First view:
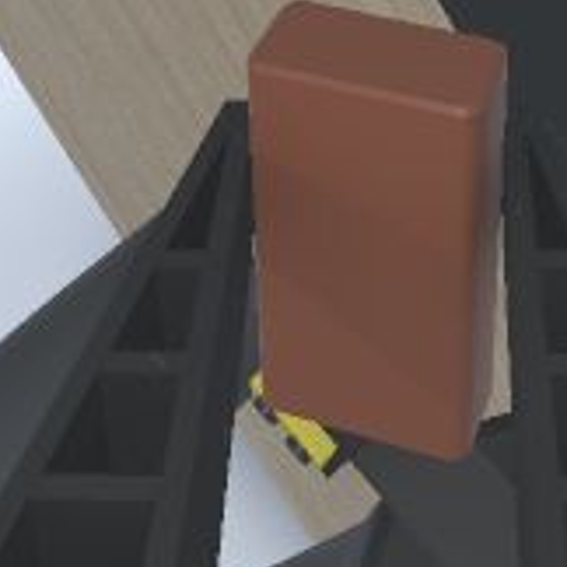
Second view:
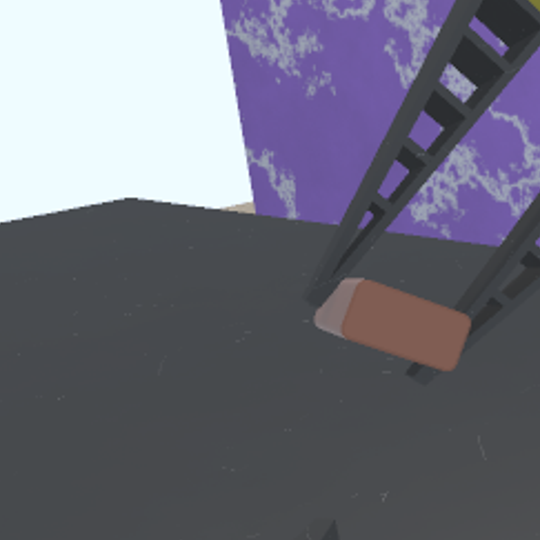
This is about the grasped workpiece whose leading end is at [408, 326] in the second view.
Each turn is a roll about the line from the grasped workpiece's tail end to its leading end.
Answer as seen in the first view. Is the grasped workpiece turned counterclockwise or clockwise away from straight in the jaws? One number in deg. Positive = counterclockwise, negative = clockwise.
-18
